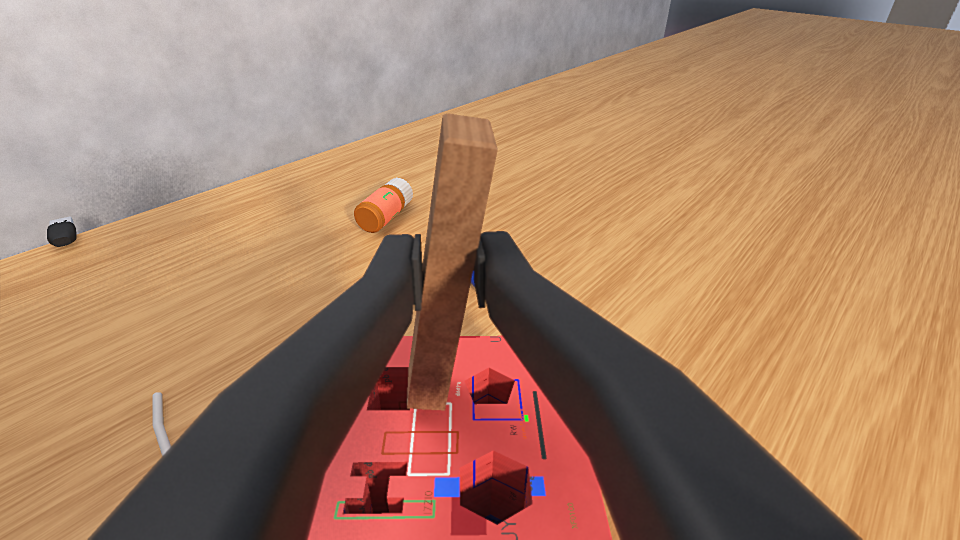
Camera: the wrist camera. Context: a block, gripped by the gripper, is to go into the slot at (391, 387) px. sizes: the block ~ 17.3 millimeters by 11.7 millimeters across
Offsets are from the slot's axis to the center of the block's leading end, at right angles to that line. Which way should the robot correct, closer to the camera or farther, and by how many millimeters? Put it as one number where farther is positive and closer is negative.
+6.3 mm

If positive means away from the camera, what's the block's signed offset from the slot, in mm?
-6.3 mm

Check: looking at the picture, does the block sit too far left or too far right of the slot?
Too far right

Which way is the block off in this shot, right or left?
It's off to the right.

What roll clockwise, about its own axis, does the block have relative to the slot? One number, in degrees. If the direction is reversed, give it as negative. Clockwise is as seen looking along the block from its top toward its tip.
-3

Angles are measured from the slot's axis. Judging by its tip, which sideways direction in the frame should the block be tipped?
Right

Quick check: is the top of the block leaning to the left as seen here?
No.

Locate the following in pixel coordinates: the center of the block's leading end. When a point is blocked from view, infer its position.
x=425, y=390

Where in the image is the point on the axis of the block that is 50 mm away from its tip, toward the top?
x=447, y=262

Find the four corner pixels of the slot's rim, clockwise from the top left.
x=375, y=366, x=414, y=366, x=409, y=410, x=366, y=410

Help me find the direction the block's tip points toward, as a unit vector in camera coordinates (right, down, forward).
[-0.17, 0.81, 0.56]

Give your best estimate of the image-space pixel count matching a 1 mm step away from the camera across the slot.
2.2

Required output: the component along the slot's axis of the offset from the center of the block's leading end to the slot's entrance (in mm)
3.8 mm

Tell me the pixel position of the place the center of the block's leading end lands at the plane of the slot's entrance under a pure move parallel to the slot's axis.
x=426, y=398

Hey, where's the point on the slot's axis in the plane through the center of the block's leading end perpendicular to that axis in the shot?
x=390, y=379

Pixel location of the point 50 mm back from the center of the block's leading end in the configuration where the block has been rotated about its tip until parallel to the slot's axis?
x=417, y=259
